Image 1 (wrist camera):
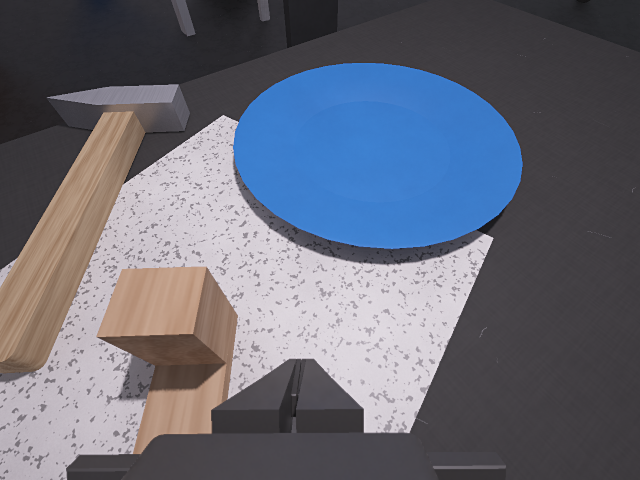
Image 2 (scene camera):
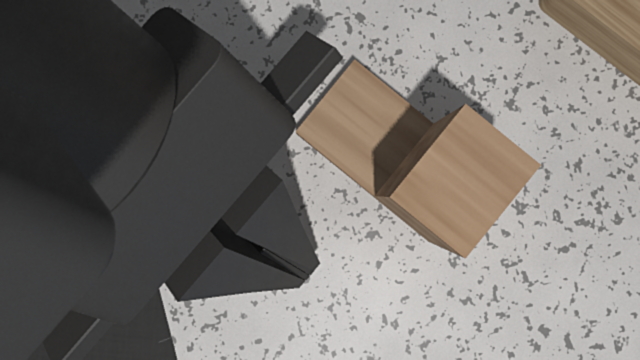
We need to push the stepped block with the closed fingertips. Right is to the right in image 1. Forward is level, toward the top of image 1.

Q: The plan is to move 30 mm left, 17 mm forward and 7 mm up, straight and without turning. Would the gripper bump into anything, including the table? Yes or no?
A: Yes

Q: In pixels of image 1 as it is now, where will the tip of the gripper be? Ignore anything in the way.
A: (246, 330)

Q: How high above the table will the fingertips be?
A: 19 mm
